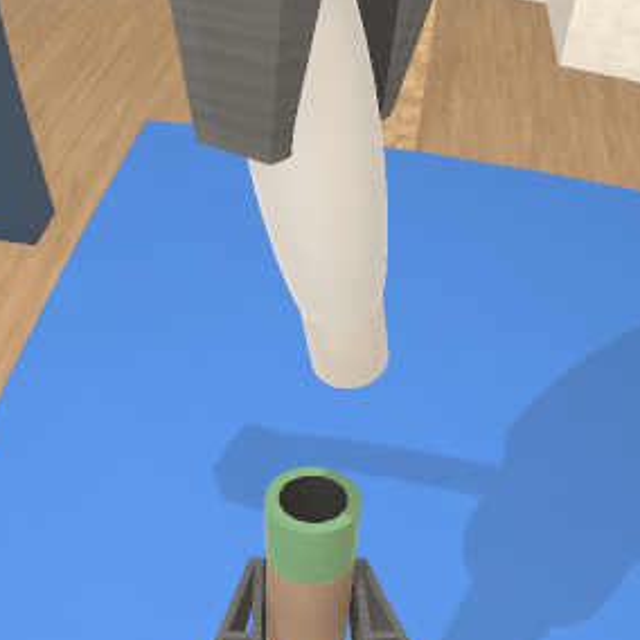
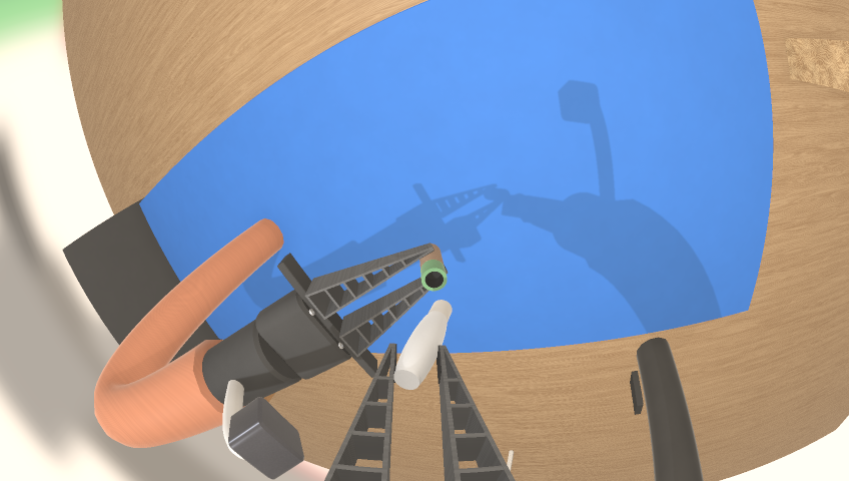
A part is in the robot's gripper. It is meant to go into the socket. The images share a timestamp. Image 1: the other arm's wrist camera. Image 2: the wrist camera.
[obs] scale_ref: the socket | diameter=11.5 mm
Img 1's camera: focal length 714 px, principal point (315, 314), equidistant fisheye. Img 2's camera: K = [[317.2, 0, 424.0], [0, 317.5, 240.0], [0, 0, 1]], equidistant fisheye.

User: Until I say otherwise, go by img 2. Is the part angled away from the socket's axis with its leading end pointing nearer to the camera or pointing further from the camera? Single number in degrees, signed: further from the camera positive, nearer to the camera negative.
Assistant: 5
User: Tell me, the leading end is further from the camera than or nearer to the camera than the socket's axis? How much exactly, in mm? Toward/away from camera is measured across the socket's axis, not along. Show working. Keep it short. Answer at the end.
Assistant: Img 2: leading end at (442, 308), socket at (434, 279)
Img 1: leading end at (350, 360), socket at (313, 498)
Let g be the gap along the axis, d the offset away from img 2's camera, and s the offset to the right in img 2
s ≈ 1.8 mm
In img 2 it looks 16.1 mm out along the axis: 0.46 g + 0.89 d - 0.01 s = 16.1
In img 1 it looks 20.0 mm out along the axis: 0.72 g - 0.2 d + 0.66 s = 20.0
Solving: g = 27.2 mm, d = 4.0 mm
Final answer: 4.0 mm further
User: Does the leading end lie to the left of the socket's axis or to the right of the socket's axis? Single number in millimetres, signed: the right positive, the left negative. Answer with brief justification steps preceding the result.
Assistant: Leading end at (442, 308), socket at (434, 279)
Gap along the axis ≈ 27.2 mm
Pushed straight in, it lands at (438, 284)
Its miss has a component of 2.9 px to the right
Scale that way ≈ 1.62 px/mm
Offset = 2.9 / 1.62 = 1.8 mm
Final answer: 1.8
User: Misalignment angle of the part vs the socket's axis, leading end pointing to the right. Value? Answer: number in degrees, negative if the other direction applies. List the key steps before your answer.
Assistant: Leading end at (442, 308)
50 mm back along its center line: (413, 366)
If it were straight, that would be at (453, 371)
The difference has a component of 39.2 px to the left
At about 2.42 px/mm, that's 39.2 / 2.42 = 16.2 mm
Its rear end leans asin(16.2 / 50) = 19° that way, so its leading end points to the right
Final answer: 19
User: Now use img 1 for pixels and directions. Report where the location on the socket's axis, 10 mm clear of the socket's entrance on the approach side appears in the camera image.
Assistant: (315, 452)
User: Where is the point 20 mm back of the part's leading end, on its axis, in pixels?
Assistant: (333, 255)
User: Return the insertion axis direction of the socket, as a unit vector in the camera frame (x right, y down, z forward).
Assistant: [-0.04, 0.88, 0.48]
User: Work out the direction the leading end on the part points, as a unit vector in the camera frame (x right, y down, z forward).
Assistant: [0.14, 0.70, 0.70]
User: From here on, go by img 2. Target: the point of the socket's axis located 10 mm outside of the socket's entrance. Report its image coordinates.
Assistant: (435, 287)
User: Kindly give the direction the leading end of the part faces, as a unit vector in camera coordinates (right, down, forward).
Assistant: [0.29, -0.31, 0.91]
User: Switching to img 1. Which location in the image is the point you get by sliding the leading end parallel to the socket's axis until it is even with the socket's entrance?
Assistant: (339, 497)
